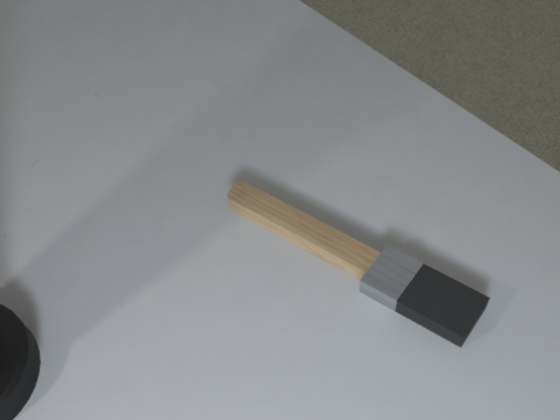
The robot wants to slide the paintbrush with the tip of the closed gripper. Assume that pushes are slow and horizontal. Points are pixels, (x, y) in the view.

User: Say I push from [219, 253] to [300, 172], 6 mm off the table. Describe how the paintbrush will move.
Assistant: It slides, and turns clockwise by about 25° (seen from above).
